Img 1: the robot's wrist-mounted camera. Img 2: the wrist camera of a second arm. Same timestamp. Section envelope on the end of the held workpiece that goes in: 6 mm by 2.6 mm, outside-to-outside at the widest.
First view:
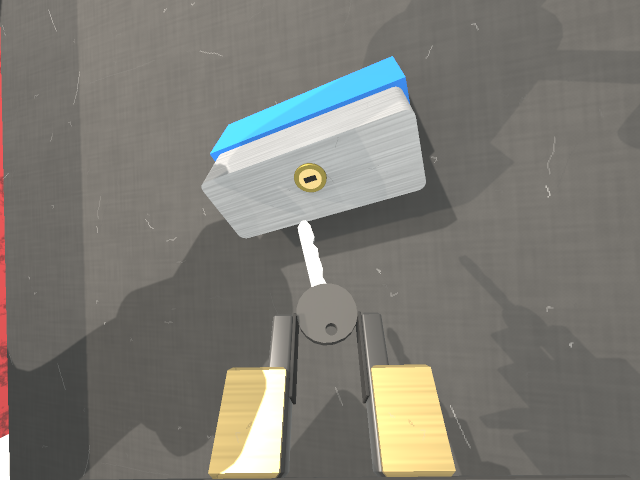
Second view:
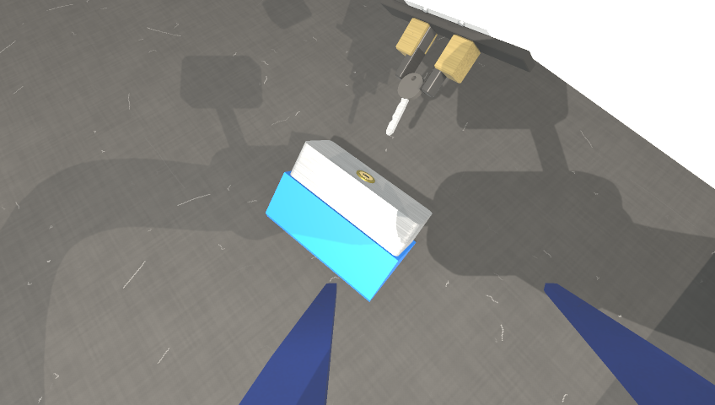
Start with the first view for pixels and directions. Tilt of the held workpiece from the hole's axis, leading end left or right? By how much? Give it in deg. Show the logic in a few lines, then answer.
Leading end at (303, 222)
50 mm back along its center line: (334, 342)
If it were straight, that would be at (290, 334)
The difference has a component of 46.2 px right
At about 3.22 px/mm, that's 46.2 / 3.22 = 14.3 mm
Its rear end leans asin(14.3 / 50) = 17° that way, so its leading end points left
Answer: 17° left
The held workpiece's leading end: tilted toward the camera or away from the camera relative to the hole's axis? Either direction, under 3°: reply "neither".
Toward
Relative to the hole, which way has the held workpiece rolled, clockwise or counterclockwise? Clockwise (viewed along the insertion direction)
Clockwise
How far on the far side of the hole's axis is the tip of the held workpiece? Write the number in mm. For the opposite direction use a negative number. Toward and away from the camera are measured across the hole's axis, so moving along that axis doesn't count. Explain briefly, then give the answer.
The first view: leading end at (303, 222), hole at (310, 179)
The second view: leading end at (387, 134), hole at (366, 175)
Let g be the gap along the axis, d the offset away from the first view's camera, and s the offset to the right in the first view
s ≈ -0.9 mm
In the first view it looks 17.9 mm out along the axis: 0.54 g + 0.84 d = 17.9
In the second view it looks 35.2 mm out along the axis: 0.95 g + 0.22 d + 0.22 s = 35.2
Solving: g = 38.0 mm, d = -3.1 mm
Answer: -3.1
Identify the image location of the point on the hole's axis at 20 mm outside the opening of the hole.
(307, 202)
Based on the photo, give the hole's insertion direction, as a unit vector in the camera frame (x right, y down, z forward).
[0.03, -0.70, 0.71]
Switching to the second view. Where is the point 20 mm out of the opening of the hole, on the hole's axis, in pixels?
(378, 155)
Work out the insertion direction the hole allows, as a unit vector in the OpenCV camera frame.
[-0.47, 0.79, 0.39]
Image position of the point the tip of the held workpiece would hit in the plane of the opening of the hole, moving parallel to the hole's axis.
(364, 175)
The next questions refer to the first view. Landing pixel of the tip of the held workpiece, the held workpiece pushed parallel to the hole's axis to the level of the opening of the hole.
(309, 173)
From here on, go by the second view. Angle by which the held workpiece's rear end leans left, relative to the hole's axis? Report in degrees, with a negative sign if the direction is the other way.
+4
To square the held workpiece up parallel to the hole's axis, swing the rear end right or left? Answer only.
Right
